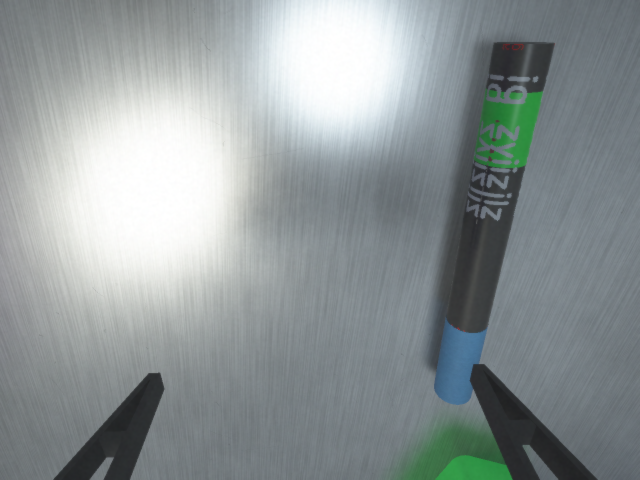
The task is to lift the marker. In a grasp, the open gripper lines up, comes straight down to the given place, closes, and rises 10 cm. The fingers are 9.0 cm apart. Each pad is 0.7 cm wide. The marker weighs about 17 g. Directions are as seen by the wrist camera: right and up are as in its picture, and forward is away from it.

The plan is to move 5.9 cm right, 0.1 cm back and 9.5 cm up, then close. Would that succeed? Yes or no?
Yes
